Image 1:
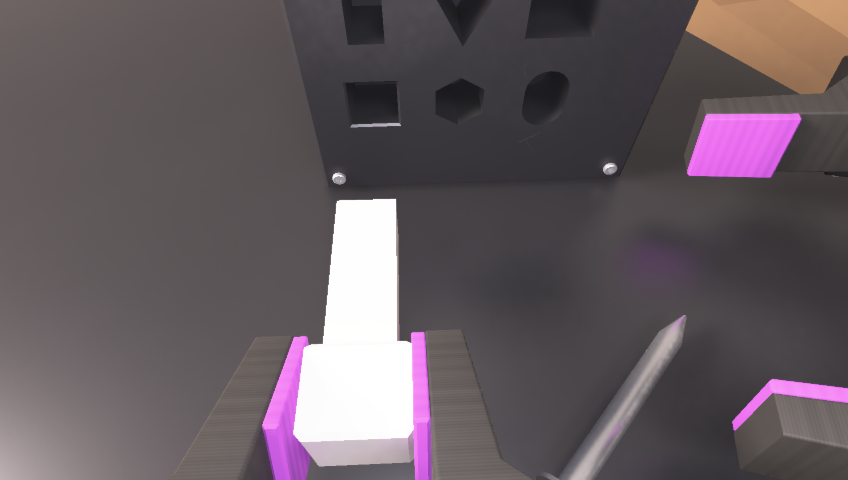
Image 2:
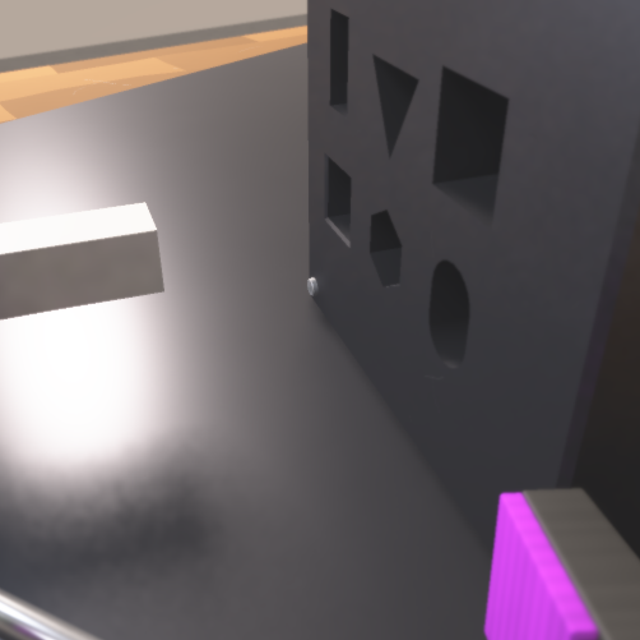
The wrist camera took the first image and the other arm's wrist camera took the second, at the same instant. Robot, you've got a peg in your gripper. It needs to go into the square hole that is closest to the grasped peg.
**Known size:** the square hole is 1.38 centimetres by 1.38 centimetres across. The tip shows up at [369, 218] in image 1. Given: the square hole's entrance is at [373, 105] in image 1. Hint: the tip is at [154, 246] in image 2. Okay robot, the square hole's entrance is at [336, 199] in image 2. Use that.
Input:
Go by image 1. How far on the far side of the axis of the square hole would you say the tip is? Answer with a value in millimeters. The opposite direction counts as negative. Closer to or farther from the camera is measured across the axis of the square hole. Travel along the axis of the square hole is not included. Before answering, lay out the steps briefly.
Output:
Image 1: tip at [369, 218], square hole at [373, 105]
Image 2: tip at [154, 246], square hole at [336, 199]
Let g be the gap along the axis, d the offset away from image 1's camera, and s the offset to the right in image 1
s ≈ 0.1 mm
In image 1 it looks 26.1 mm out along the axis: 0.59 g + 0.81 d = 26.1
In image 2 it looks 37.0 mm out along the axis: 0.94 g + 0.18 d - 0.28 s = 37.0
Solving: g = 38.6 mm, d = 4.1 mm
Answer: 4.1
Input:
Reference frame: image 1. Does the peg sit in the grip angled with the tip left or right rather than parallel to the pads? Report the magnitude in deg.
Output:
0°
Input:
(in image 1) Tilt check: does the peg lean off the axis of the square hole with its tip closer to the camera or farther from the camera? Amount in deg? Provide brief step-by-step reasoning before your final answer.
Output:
If it were straight, the peg would be seen about 50° from end-on
It's seen about 50° from end-on
Its tail end leans 50 - 50 = 0°
Answer: 0°
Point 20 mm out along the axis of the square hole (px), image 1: [371, 153]
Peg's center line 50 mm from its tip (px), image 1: [360, 439]
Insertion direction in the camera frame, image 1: [-0.04, -0.79, 0.61]
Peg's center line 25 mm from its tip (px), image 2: [25, 267]
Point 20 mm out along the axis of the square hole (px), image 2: [243, 214]
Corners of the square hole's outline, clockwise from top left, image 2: [325, 156], [350, 179], [348, 244], [325, 217]
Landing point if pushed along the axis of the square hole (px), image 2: [336, 217]
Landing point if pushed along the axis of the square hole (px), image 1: [373, 117]
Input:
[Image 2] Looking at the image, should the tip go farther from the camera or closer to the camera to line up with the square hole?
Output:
Closer
